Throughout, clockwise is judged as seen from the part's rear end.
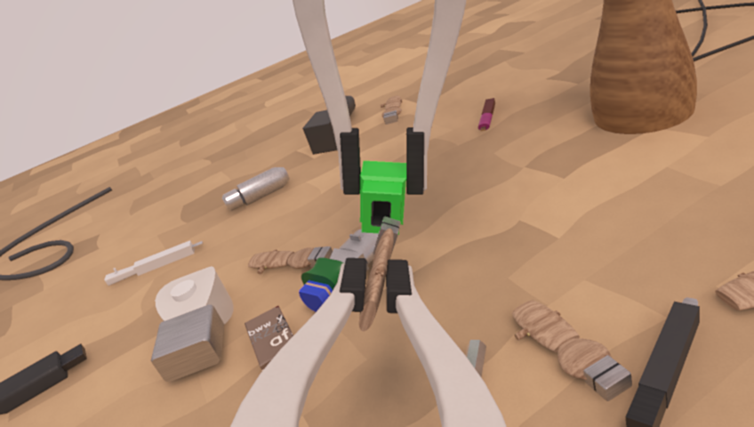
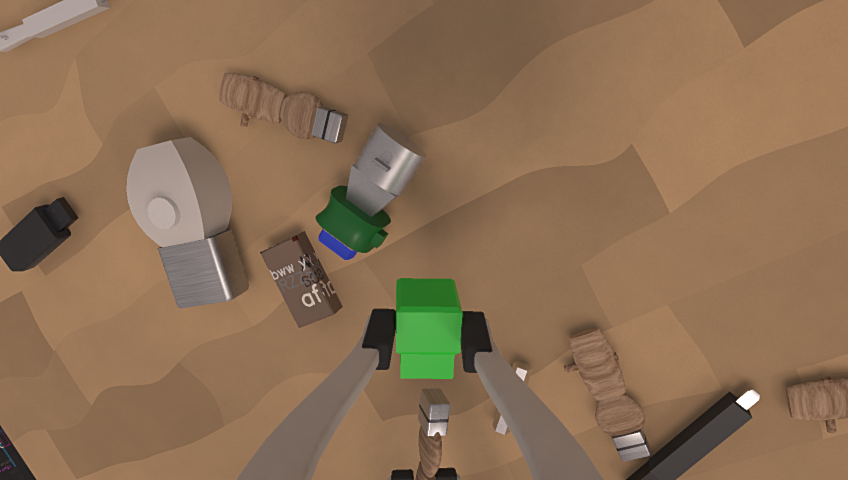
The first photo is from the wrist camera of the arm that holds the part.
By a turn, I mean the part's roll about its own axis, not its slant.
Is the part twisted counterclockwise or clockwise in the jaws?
Clockwise

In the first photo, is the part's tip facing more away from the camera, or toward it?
Away
